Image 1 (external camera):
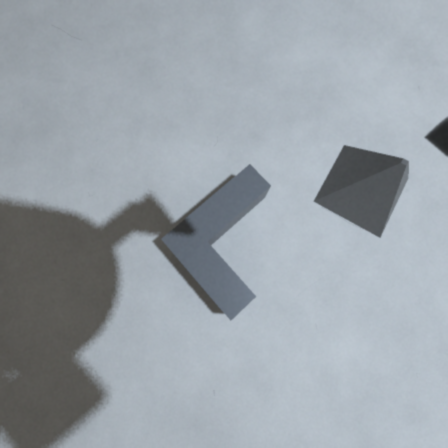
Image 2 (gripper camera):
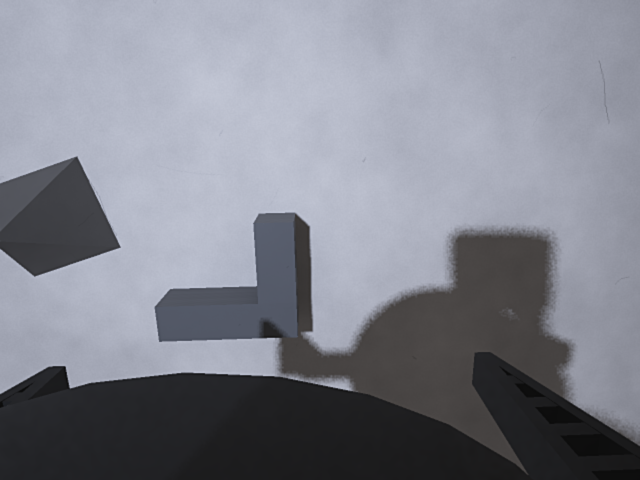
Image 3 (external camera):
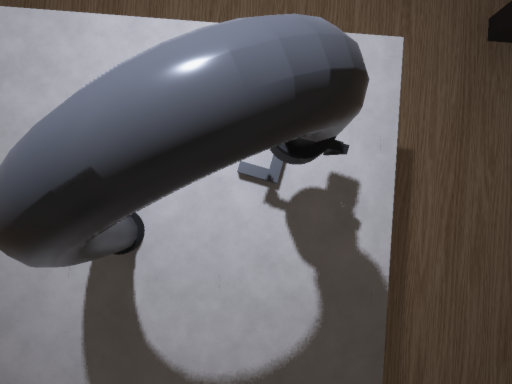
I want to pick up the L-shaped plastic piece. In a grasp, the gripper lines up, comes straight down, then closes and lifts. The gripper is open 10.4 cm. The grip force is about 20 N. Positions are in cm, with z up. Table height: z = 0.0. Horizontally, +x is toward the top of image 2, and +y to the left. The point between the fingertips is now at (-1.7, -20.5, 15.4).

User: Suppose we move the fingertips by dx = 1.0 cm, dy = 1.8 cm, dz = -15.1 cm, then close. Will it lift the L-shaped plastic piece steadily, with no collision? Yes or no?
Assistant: Yes
